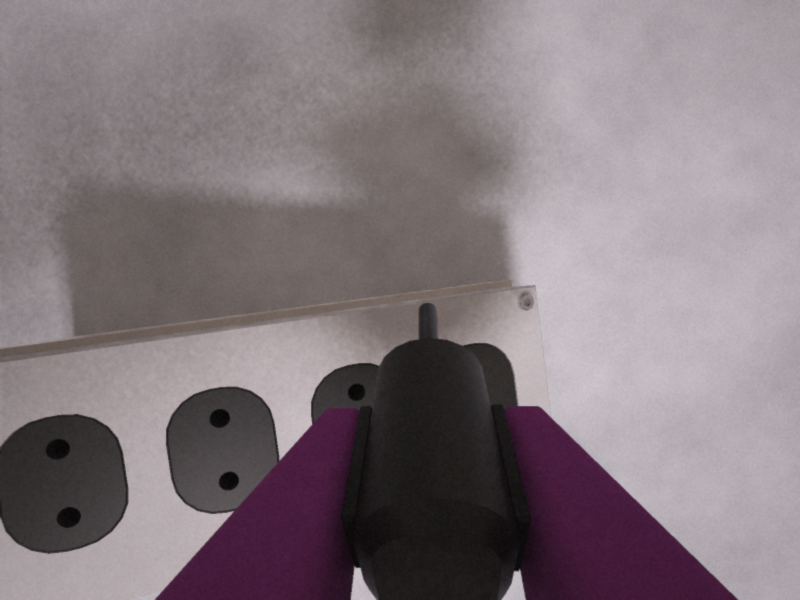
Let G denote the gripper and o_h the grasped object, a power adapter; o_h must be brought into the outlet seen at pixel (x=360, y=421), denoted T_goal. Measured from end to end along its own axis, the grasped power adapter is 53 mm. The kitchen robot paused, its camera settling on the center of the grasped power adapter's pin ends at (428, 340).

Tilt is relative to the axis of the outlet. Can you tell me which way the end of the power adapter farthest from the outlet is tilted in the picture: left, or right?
Left
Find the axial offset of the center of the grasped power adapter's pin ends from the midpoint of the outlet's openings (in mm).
28.3 mm
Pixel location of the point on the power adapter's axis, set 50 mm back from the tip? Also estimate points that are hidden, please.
(435, 559)
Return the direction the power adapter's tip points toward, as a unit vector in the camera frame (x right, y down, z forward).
[0.05, -0.52, 0.85]
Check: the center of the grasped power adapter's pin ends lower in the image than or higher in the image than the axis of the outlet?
higher
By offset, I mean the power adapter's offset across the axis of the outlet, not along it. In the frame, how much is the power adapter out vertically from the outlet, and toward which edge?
28.6 mm, toward the top edge
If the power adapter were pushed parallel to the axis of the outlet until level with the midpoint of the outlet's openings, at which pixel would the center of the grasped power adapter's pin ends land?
(402, 331)
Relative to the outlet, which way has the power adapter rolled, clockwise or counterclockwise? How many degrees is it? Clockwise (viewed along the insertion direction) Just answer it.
clockwise, 1 deg
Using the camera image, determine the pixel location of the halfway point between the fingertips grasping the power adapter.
(431, 430)
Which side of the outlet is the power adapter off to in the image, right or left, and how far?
Right, 13.9 mm
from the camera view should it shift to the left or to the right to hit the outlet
to the left
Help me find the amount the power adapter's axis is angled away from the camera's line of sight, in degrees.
37 deg
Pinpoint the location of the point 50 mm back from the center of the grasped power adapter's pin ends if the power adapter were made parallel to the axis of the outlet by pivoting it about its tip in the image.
(549, 383)
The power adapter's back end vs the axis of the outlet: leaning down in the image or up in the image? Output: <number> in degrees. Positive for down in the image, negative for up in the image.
31
